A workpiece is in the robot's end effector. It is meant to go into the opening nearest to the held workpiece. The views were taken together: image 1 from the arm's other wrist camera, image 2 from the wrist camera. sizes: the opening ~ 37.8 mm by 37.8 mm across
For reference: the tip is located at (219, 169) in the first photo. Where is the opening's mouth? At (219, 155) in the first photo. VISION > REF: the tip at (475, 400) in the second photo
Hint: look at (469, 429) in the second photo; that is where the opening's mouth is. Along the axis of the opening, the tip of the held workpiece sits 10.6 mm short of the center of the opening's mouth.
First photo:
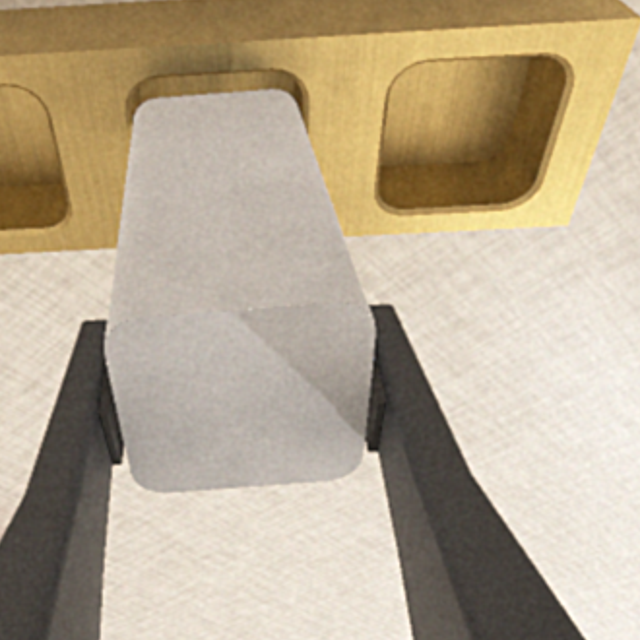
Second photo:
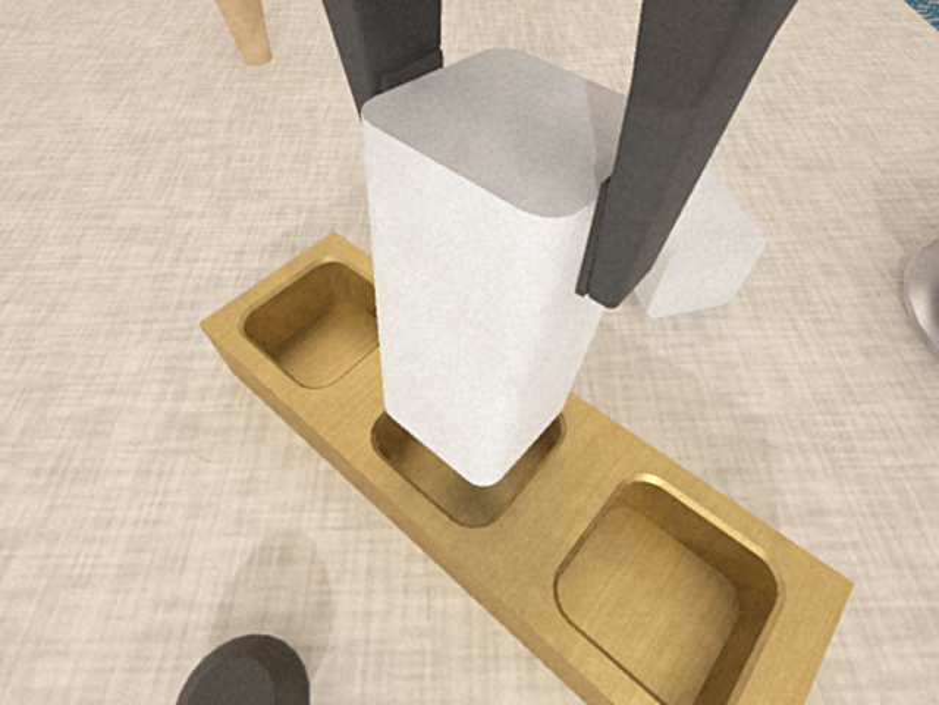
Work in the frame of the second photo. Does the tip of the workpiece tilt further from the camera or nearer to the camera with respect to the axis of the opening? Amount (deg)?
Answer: 3.2° nearer
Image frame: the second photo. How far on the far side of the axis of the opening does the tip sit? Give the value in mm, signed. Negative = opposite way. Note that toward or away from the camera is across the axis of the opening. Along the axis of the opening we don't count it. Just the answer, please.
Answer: 2
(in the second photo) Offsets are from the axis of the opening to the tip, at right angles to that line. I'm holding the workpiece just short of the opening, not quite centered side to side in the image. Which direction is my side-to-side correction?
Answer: Leftward.
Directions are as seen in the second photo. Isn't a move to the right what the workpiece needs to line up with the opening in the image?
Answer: No
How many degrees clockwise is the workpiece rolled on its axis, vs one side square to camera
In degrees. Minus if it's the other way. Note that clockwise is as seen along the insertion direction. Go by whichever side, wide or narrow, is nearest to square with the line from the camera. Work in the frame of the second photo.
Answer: 31.7
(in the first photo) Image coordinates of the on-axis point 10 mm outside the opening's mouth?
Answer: (220, 179)
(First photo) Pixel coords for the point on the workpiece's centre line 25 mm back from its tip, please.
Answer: (225, 230)
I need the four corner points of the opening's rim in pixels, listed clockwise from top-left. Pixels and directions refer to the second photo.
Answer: (362, 436), (462, 344), (573, 422), (477, 536)
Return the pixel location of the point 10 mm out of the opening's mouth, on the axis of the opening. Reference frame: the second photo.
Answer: (468, 410)
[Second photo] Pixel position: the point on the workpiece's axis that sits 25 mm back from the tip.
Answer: (487, 333)
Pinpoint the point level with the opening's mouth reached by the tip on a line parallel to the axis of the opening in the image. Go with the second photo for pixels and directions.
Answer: (475, 421)
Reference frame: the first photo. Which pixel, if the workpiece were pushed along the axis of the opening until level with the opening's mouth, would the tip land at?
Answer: (218, 144)
